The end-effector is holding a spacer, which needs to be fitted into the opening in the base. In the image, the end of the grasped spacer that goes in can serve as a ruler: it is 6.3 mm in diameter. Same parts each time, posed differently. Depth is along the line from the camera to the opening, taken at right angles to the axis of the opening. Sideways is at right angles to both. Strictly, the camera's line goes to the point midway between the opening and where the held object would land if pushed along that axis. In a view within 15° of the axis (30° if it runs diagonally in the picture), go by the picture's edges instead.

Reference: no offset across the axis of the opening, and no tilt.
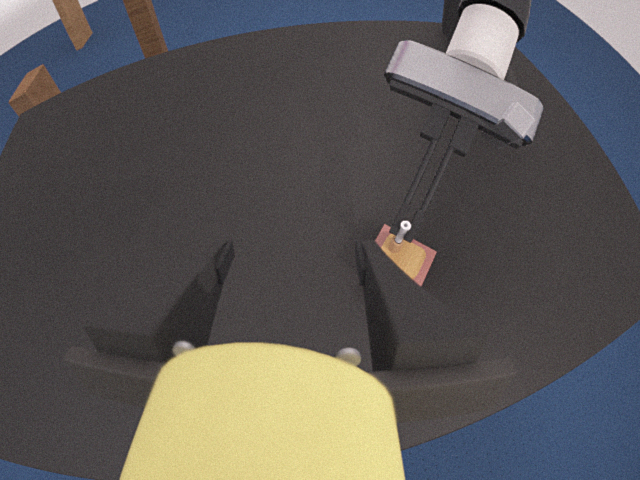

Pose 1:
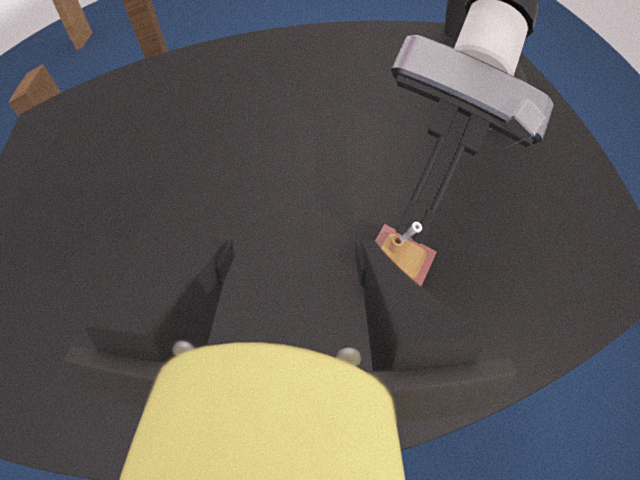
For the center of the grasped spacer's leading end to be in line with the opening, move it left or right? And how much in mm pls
3 mm left
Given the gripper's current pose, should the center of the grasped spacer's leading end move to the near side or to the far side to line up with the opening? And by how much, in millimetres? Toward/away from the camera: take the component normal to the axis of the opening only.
2 mm to the far side
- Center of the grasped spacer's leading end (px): (402, 238)

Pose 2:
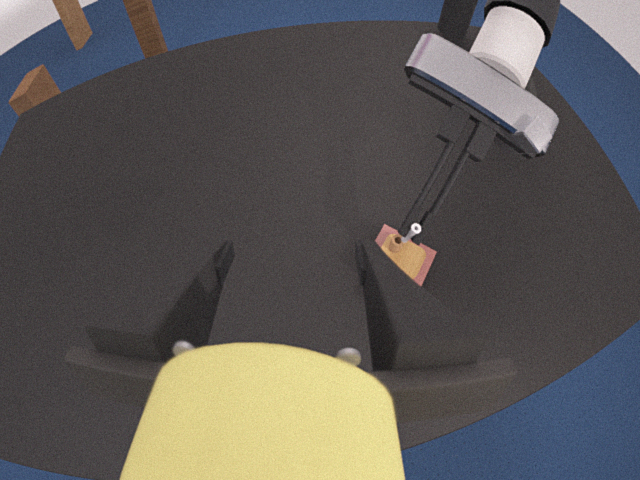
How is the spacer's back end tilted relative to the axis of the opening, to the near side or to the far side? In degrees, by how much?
2 degrees to the near side
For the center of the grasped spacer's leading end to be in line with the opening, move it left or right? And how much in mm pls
5 mm left
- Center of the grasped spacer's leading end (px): (404, 239)
